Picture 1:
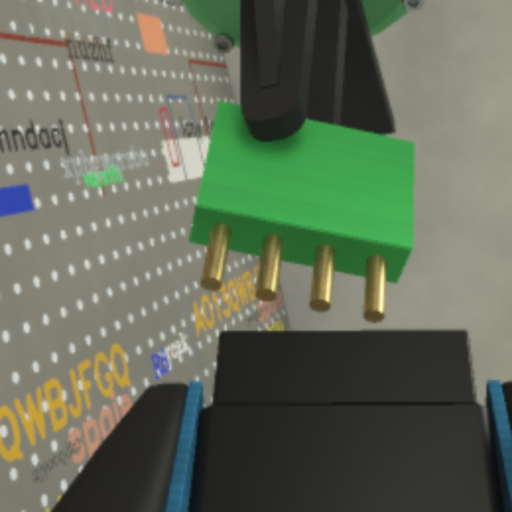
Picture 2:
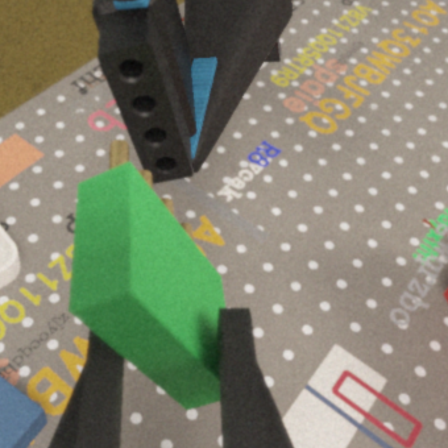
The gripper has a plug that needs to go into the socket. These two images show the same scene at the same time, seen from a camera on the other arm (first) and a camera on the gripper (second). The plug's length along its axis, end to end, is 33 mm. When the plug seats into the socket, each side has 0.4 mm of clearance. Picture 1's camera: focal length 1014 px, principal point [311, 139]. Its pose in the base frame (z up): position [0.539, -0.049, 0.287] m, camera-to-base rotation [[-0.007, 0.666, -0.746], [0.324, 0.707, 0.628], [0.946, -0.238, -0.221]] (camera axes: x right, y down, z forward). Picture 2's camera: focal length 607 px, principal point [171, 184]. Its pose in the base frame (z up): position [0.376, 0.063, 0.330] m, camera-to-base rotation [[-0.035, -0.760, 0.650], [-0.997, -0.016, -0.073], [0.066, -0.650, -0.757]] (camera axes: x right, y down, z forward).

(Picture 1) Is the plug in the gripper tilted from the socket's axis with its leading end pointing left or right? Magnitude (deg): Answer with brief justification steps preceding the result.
Leading end at [293, 300]
30 mm back along its center line: [310, 153]
If it were straight, that would be at [298, 158]
The difference has a component of 12.1 px right
At about 6.04 px/mm, that's 12.1 / 6.04 = 2.0 mm
Its tail end leans asin(2.0 / 30) = 4° that way, so its leading end points left
=> 4 deg left
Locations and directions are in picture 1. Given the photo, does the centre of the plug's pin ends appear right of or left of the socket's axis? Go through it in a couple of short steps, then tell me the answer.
Leading end at [293, 300], socket at [343, 351]
Gap along the axis ≈ 9.9 mm
Pushed straight in, it lands at [291, 357]
Its miss has a component of 52.3 px left
Scale that way ≈ 7.35 px/mm
Offset = 52.3 / 7.35 = 7.1 mm
=> Left
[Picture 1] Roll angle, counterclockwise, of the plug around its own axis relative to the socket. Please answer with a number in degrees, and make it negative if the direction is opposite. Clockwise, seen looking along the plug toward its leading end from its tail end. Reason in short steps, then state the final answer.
Across its leading end, its midline runs from [201, 282] to [383, 318]
Matched to the socket, that would run from [201, 295] to [386, 304]
So it's rolled about 14° counterclockwise
=> 14
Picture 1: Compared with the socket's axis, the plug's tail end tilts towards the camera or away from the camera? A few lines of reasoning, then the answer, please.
Leading end at [293, 300]
30 mm back along its center line: [310, 153]
If it were straight, that would be at [298, 158]
The difference has a component of 5.2 px towards the camera
At about 4.43 px/mm, that's 5.2 / 4.43 = 1.2 mm
Its tail end leans asin(1.2 / 30) = 2° that way, so its leading end points away from the camera
=> Towards
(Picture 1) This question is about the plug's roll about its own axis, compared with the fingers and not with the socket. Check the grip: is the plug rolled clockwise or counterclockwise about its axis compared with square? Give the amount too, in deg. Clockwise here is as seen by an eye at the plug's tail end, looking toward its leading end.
28 deg counterclockwise
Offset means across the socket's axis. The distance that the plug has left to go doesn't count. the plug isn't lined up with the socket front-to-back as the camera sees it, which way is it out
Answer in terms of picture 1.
back, away from the camera
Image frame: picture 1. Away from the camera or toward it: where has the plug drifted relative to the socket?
Away from it
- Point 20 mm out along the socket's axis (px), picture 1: [342, 241]
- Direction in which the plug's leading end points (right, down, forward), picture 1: [-0.08, 0.69, -0.72]
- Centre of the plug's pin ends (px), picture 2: [154, 190]
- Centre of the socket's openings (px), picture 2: [150, 122]
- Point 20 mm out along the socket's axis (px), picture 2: [151, 208]
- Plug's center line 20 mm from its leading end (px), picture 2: [158, 281]
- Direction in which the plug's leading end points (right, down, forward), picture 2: [-0.06, -0.70, 0.71]
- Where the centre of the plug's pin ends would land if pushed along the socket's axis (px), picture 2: [153, 150]
